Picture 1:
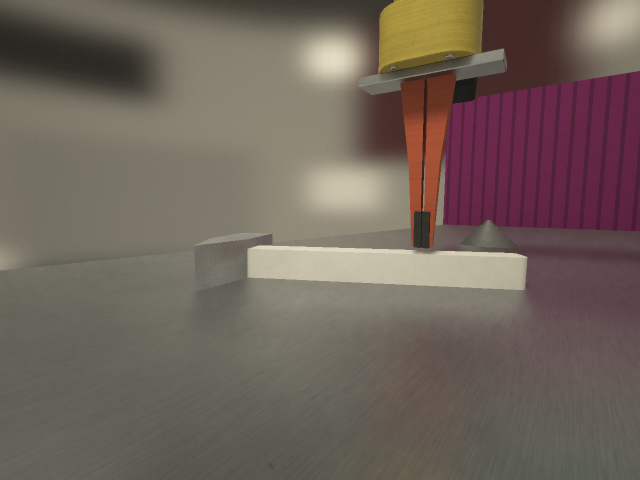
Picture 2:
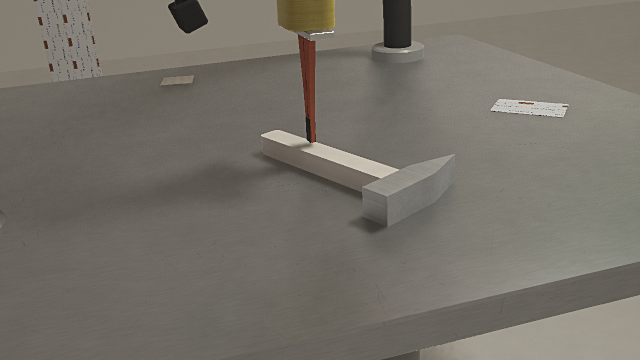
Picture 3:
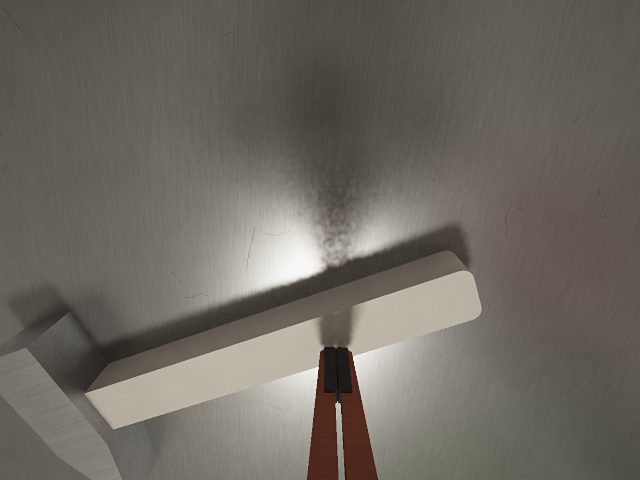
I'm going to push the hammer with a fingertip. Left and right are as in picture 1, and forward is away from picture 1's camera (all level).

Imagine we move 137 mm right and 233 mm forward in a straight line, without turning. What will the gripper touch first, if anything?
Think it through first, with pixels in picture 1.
Path of the gripper's tip: (422, 247) to (473, 229)
Height above the table: 25 mm to 25 mm
Nothing is in the way.
Answer: Nothing
